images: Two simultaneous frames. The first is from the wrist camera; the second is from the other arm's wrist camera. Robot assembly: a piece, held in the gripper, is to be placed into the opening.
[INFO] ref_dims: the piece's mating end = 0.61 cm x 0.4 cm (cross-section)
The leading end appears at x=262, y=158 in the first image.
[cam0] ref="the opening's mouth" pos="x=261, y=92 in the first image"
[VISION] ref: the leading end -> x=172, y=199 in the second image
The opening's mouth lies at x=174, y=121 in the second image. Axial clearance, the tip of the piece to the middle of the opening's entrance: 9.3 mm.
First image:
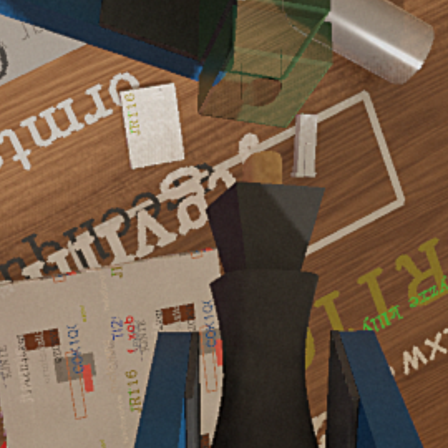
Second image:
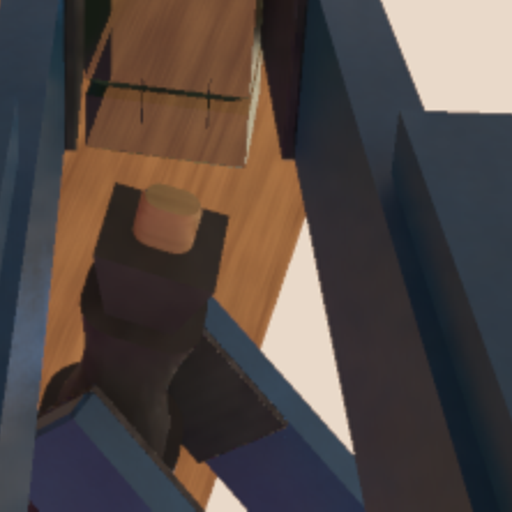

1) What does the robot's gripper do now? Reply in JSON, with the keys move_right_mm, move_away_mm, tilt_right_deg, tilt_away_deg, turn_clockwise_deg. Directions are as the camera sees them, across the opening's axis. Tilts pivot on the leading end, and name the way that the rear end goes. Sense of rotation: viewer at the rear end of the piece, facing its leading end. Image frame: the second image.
{"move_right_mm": 0.0, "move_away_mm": 0.0, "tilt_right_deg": 10, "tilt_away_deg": -6, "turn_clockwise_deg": 0}
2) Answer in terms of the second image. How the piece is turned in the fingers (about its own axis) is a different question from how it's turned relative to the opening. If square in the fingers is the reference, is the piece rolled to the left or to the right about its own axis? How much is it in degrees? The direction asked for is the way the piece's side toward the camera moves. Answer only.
right, 18°
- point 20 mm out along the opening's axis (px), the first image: x=262, y=239
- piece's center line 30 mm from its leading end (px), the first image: x=263, y=403
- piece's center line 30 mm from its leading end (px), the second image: x=119, y=389
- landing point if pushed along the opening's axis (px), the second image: x=174, y=121
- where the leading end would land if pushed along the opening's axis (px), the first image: x=261, y=92
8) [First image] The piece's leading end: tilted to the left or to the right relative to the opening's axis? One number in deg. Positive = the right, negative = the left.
0
